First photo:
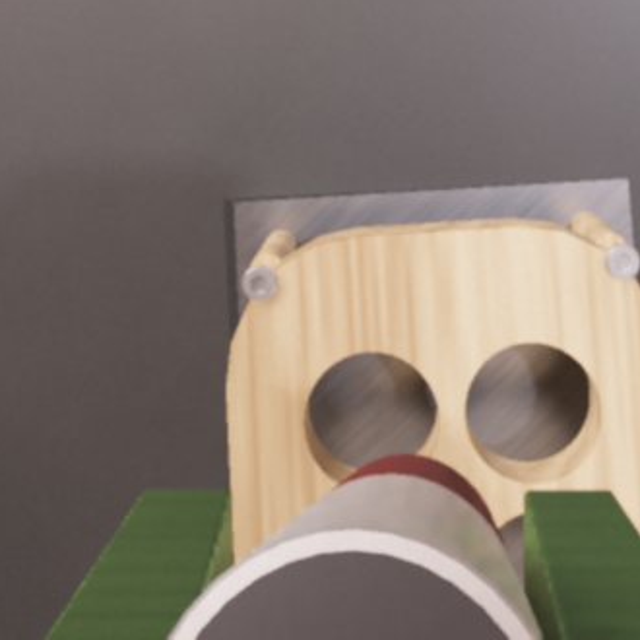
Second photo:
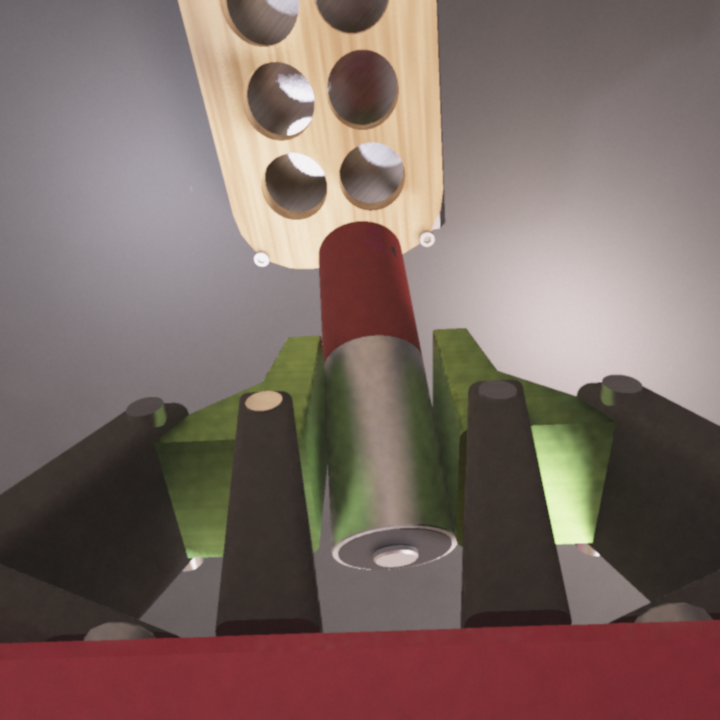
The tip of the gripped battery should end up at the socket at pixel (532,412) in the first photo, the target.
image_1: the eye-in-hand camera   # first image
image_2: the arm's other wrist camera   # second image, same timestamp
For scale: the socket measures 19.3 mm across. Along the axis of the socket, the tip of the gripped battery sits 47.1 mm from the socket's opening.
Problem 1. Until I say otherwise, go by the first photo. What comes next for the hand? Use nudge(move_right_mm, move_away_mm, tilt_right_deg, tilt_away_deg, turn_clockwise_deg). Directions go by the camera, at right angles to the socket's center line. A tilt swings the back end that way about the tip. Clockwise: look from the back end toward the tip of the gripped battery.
nudge(17.4, 6.1, -1, 18, 0)
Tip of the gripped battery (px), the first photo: x=407, y=559
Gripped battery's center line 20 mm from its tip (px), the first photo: x=398, y=595
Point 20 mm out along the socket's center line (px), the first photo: x=554, y=471
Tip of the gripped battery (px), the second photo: x=359, y=254
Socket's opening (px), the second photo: x=294, y=187
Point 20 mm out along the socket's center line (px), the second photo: x=287, y=209
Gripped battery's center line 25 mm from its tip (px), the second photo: x=370, y=340
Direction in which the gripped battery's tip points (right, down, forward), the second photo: [-0.08, -0.78, 0.62]
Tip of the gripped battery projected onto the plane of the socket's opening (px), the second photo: x=357, y=192
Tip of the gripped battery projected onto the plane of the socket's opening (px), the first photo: x=403, y=394
